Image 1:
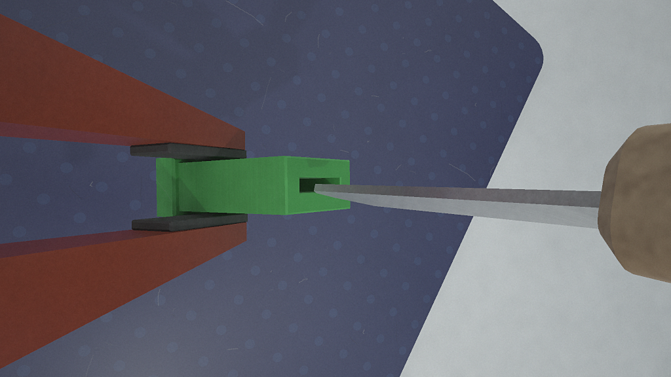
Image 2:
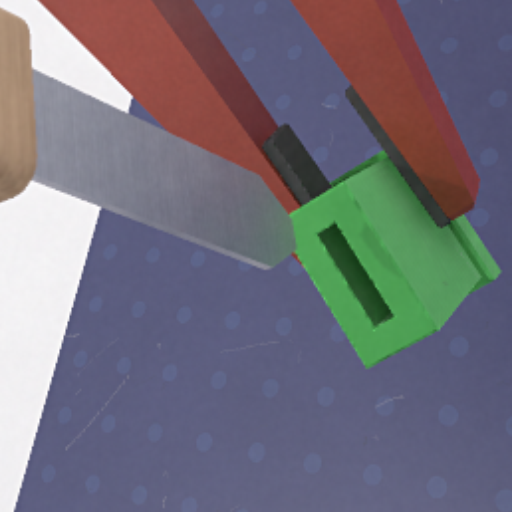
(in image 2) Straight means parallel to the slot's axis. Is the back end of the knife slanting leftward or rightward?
It slants leftward.
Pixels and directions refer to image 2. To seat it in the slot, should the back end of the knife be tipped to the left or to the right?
right
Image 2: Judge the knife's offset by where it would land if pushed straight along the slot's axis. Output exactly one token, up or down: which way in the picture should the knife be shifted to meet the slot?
down
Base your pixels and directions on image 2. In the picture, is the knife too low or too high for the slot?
It's too high in the picture.
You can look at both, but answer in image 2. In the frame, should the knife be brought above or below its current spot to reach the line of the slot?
Below
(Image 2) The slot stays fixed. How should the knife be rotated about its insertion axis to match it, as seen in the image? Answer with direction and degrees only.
counterclockwise 14 degrees
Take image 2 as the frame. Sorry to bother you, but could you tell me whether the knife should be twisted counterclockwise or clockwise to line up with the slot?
Counterclockwise
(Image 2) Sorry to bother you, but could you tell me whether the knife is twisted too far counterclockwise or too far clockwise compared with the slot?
Clockwise
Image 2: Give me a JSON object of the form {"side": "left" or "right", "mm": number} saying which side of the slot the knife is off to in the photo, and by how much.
{"side": "left", "mm": 6.7}
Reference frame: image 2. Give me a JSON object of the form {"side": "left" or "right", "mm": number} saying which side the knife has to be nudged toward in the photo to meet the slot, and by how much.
{"side": "right", "mm": 6.7}
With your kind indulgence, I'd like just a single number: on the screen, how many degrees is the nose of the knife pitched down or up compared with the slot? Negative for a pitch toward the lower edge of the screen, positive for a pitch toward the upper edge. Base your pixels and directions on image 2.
-21°
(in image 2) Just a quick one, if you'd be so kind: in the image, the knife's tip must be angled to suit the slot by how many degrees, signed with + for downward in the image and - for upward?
-21°
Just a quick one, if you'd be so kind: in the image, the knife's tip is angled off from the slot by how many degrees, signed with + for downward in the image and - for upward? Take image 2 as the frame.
+21°
